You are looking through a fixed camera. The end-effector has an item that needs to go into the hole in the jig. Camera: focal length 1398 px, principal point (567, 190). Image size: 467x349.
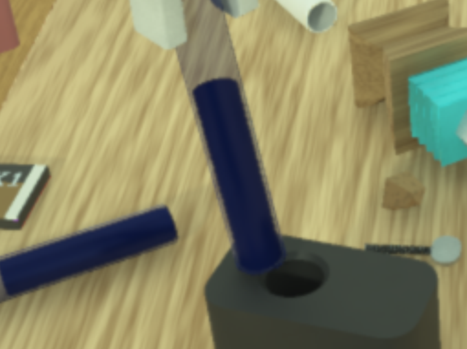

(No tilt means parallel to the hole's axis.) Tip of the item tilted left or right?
Right
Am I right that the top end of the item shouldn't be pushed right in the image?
No
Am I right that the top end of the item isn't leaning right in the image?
Yes
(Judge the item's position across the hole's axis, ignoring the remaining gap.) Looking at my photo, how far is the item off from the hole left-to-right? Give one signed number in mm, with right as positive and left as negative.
-9.5 mm
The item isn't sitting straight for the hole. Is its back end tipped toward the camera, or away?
Away
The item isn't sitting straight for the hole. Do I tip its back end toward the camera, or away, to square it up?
Toward
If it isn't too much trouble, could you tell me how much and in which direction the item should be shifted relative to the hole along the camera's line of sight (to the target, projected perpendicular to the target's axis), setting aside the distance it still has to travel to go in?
6.8 mm toward the camera
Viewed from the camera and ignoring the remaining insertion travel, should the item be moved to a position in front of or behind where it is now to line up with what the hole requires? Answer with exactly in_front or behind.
in_front
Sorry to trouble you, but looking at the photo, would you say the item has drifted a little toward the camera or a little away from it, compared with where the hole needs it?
away
